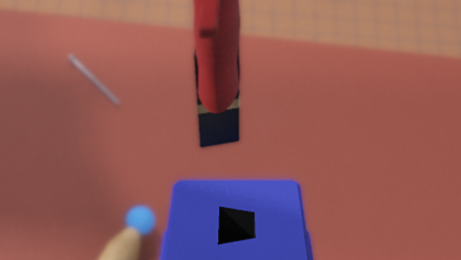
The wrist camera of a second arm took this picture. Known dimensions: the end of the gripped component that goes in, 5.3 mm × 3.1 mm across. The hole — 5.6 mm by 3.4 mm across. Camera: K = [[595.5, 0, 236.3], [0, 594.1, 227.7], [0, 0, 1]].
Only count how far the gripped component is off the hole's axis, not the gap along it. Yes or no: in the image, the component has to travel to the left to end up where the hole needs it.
No

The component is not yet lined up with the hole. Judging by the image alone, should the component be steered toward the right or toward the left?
Toward the right

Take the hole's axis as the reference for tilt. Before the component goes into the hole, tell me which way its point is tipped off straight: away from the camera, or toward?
Away
